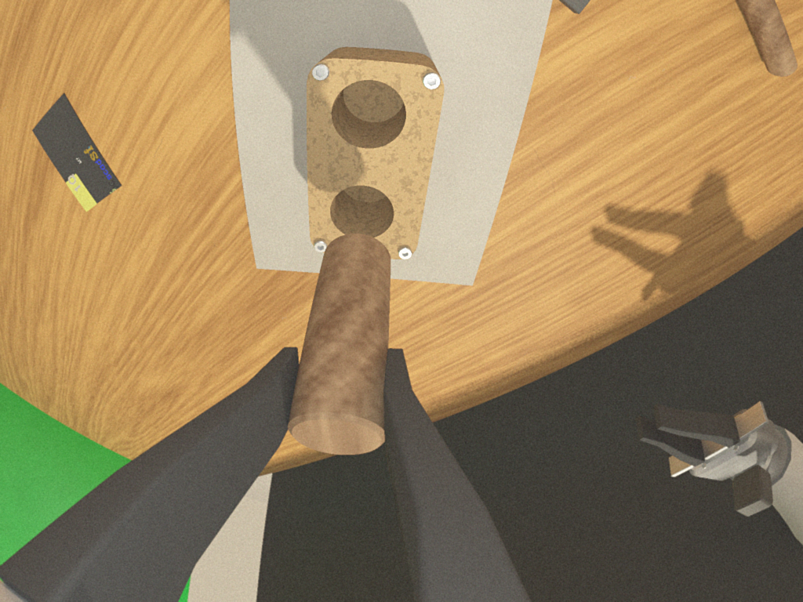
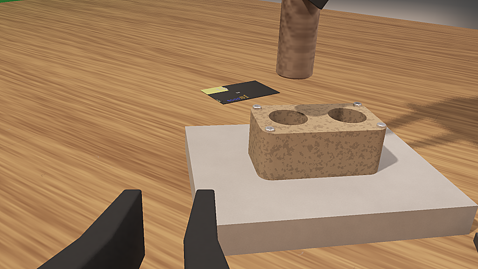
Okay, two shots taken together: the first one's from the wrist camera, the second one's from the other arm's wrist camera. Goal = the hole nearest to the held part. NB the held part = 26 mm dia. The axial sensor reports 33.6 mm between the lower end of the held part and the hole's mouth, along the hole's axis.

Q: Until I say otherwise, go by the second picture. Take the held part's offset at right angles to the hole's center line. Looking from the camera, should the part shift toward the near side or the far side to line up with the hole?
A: Far side

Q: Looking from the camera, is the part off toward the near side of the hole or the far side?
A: Near side
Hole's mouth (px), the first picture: [361, 213]
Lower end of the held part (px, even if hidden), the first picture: [357, 259]
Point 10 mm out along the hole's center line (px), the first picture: [359, 225]
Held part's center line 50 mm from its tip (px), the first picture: [343, 368]
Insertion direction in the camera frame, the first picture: [0.00, -0.72, 0.70]
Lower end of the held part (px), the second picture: [293, 74]
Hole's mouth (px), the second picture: [288, 117]
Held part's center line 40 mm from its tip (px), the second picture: [299, 16]
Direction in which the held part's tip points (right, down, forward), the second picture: [-0.04, 0.90, 0.43]
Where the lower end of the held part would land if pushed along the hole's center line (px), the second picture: [289, 117]
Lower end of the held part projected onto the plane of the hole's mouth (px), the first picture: [364, 212]
